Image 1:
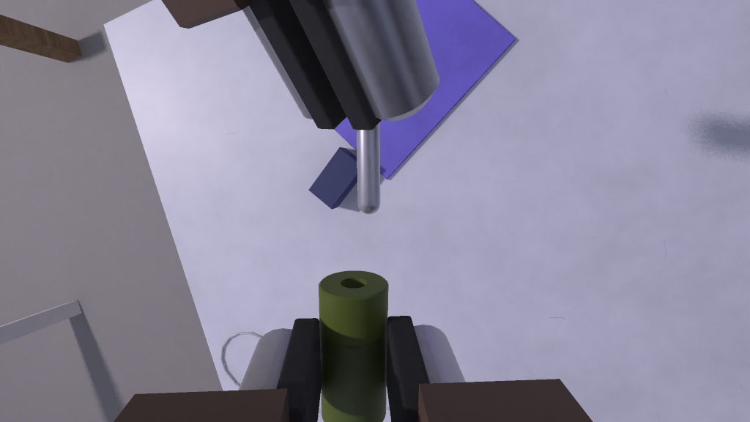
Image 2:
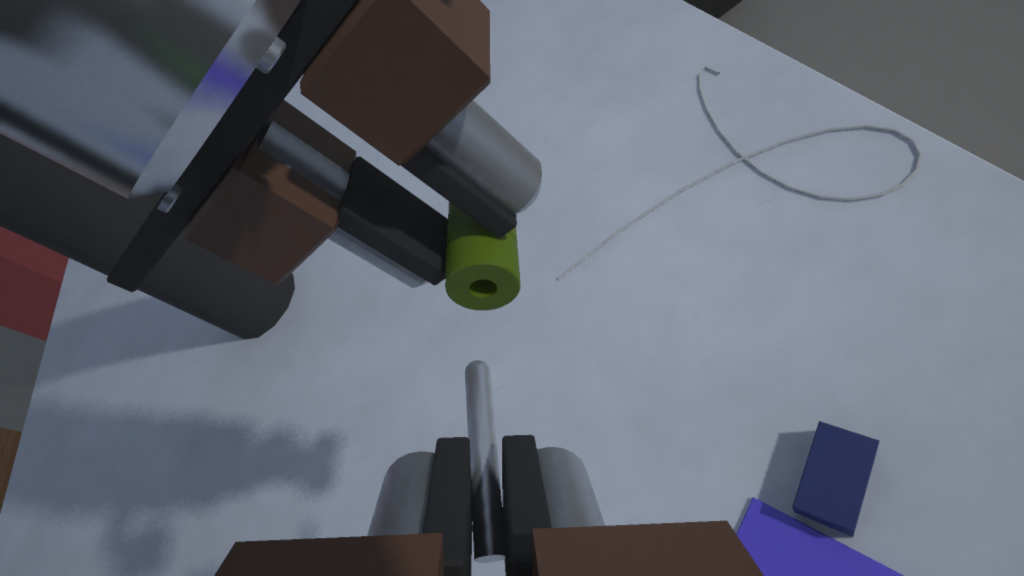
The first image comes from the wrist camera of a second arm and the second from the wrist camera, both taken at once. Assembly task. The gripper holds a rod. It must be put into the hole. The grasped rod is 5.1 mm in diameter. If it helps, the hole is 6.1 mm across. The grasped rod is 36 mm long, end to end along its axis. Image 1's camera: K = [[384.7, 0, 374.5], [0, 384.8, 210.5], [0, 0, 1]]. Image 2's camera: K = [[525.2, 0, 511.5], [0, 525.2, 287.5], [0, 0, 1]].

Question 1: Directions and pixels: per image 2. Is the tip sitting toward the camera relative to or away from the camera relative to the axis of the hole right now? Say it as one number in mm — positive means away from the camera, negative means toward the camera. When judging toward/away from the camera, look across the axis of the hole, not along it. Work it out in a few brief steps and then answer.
Image 2: tip at (476, 361), hole at (483, 288)
Image 1: tip at (369, 214), hole at (353, 282)
Let g be the gap along the axis, d the offset away from image 2's camera, and s the offset to the right in image 2
s ≈ -1.5 mm
In image 2 it looks 14.6 mm out along the axis: 0.76 g + 0.64 d + 0.01 s = 14.6
In image 1 it looks 3.6 mm across the axis (right is positive): 0.71 d - 0.7 s = 3.6
Solving: g = 16.2 mm, d = 3.6 mm
So: 3.6
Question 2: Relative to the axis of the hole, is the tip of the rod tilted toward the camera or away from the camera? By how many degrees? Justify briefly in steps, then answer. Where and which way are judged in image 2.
Tip at (476, 361)
30 mm back along its center line: (487, 519)
If it were straight, that would be at (478, 518)
The difference has a component of 1.6 px away from the camera
At about 1.89 px/mm, that's 1.6 / 1.89 = 0.8 mm
Its tail end leans asin(0.8 / 30) = 2° that way, so its tip points toward the camera
So: toward, 2°
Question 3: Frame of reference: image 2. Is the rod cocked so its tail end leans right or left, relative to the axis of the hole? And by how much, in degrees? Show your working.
Tip at (476, 361)
30 mm back along its center line: (487, 519)
If it were straight, that would be at (478, 518)
The difference has a component of 9.6 px right
At about 6.12 px/mm, that's 9.6 / 6.12 = 1.6 mm
Its tail end leans asin(1.6 / 30) = 3° that way, so its tip points left
So: right, 3°
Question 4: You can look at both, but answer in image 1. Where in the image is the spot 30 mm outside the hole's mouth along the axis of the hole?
(353, 152)
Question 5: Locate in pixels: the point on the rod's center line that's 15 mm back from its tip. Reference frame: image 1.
(368, 147)
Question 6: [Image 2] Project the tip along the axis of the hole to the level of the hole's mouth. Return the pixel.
(476, 299)
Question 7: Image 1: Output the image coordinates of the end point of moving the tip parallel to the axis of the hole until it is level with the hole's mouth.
(368, 280)
